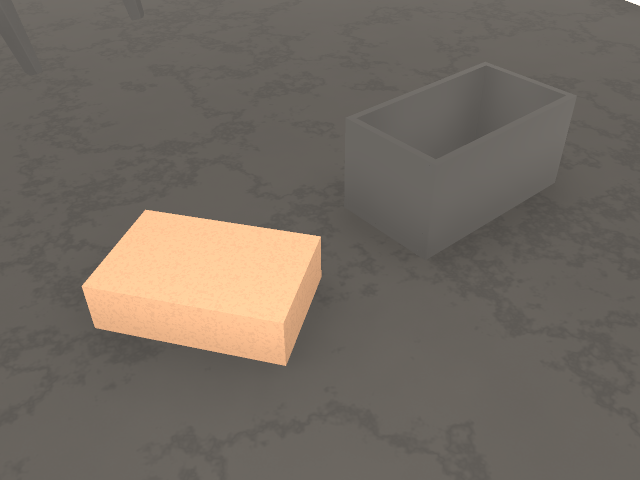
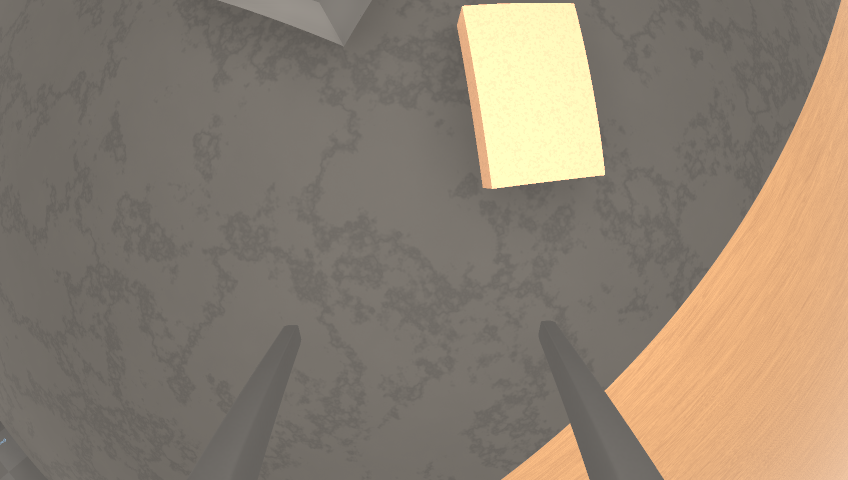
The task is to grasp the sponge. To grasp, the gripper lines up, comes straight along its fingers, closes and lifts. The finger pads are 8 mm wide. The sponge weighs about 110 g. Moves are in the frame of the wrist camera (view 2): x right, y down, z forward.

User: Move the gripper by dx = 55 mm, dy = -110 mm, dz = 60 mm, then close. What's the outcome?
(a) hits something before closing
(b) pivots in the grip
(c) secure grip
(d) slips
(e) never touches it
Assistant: c

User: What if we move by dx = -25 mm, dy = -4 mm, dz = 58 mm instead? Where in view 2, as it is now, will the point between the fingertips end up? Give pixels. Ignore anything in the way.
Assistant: (367, 293)

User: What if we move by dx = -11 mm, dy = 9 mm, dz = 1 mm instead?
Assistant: (382, 360)

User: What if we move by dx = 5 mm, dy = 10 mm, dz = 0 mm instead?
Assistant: (435, 364)

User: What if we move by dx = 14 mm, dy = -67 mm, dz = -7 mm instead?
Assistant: (467, 106)

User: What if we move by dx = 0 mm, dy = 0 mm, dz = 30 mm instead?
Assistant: (420, 314)

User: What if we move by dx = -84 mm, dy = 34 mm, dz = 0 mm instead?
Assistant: (192, 409)
